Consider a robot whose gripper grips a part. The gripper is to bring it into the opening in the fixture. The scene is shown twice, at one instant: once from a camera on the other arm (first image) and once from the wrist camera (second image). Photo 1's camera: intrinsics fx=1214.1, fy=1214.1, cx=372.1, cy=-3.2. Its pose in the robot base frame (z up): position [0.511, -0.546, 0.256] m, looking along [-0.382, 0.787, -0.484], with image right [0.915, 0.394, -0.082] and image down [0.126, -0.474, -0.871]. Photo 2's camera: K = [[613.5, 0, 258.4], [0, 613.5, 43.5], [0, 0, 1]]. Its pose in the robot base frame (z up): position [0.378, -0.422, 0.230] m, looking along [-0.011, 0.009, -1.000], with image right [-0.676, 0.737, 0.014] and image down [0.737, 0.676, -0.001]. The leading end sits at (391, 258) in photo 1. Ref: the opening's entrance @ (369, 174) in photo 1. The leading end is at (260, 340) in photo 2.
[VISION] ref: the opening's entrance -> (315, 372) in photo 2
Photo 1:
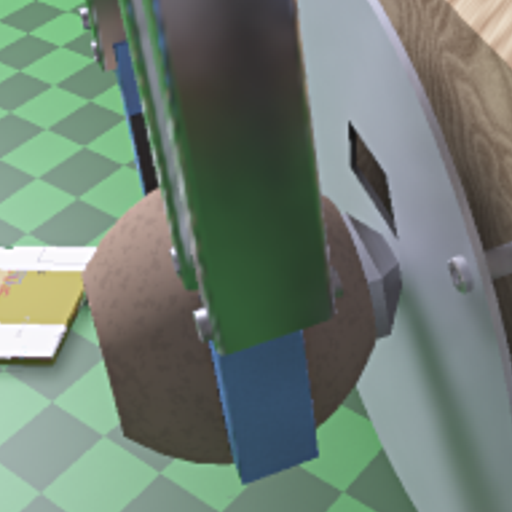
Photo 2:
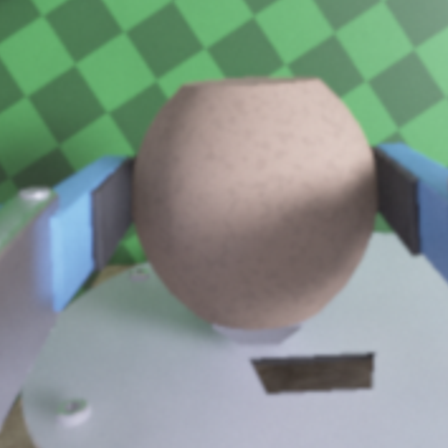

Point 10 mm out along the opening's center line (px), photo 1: (324, 188)
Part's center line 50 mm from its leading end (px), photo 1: (152, 337)
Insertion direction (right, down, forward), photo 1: [0.93, -0.25, 0.28]
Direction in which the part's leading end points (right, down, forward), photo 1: [0.93, -0.24, 0.28]
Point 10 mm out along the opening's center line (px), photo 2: (313, 324)
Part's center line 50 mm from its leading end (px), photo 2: (252, 123)
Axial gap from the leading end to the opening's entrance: 0.9 mm
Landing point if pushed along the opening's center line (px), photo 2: (260, 343)
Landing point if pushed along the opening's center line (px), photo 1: (395, 256)

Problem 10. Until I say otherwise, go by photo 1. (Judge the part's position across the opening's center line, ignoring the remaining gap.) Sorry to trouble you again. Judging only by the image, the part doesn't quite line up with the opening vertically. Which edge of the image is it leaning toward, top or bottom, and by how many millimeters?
Bottom, 17.5 mm

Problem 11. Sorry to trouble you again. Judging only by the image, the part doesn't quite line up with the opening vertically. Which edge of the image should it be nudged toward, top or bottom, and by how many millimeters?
Top, 17.5 mm
